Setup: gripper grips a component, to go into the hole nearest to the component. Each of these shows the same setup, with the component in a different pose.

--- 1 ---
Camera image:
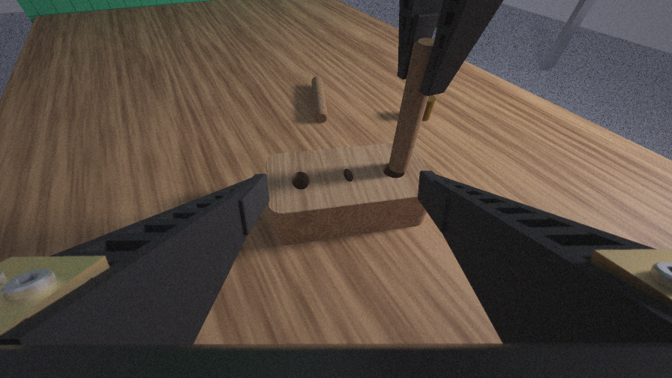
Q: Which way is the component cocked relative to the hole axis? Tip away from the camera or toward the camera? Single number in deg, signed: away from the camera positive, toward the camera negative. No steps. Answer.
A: 2

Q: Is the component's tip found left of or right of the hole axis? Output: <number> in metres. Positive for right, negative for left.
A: 0.0028

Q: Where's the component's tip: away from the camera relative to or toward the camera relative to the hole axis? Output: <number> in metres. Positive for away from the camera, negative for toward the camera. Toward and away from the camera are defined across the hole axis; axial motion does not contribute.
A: 0.0027

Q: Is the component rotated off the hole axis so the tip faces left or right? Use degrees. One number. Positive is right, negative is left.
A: 2
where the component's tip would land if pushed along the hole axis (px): [397, 168]

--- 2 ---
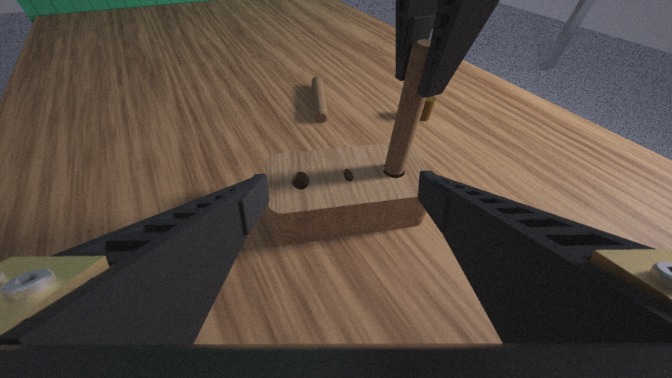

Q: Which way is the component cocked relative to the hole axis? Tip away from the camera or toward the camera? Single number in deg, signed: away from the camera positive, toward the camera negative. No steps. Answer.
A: 0

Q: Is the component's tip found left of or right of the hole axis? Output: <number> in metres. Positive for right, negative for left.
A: 0.0000

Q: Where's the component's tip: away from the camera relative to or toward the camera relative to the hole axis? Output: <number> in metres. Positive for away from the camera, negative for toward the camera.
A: 0.0000

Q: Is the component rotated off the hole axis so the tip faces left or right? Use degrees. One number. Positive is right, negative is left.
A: 0
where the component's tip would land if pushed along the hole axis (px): [393, 170]

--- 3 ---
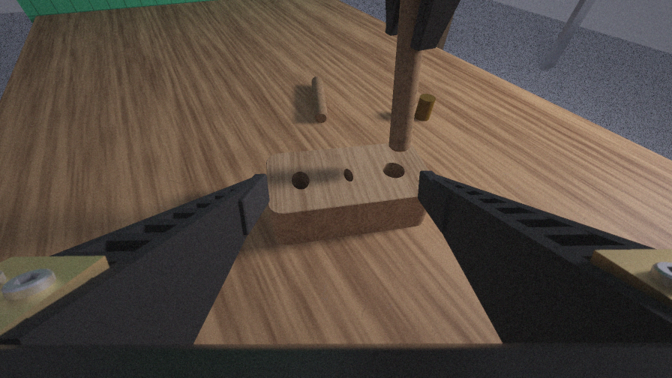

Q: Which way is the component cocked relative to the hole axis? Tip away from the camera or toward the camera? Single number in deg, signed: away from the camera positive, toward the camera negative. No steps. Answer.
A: -9

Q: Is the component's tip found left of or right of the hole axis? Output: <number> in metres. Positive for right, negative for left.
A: -0.0002

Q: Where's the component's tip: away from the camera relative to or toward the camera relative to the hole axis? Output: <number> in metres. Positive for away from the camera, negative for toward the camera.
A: 0.0010

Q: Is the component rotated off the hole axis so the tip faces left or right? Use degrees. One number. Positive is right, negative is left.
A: 8
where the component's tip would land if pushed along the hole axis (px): [393, 169]

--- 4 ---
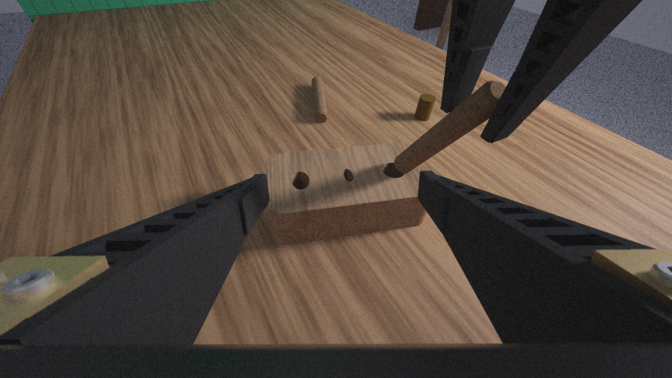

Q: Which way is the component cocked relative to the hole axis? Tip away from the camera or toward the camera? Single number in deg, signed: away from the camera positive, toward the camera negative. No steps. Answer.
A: 19

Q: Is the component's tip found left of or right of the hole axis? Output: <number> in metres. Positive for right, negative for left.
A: 0.0050

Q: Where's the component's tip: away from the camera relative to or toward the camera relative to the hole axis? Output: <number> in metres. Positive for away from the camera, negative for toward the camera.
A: 0.0050

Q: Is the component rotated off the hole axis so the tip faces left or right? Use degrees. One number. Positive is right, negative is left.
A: -21
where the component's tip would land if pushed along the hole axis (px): [401, 167]

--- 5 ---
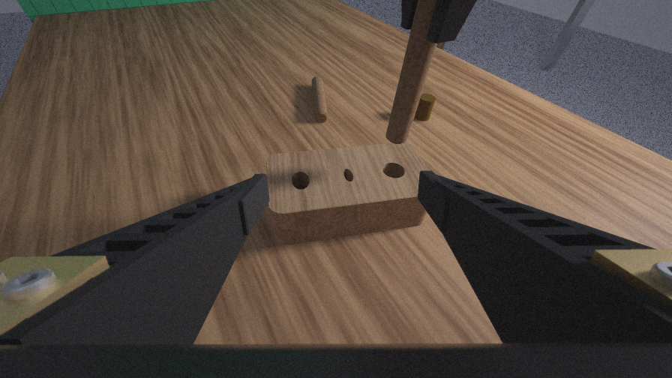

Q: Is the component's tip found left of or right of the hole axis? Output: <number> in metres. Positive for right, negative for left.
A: -0.0042

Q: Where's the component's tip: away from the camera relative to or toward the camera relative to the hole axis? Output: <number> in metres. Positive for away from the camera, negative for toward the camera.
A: 0.0015

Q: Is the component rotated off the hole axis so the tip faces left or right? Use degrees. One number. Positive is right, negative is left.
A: -1
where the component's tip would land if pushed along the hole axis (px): [388, 167]
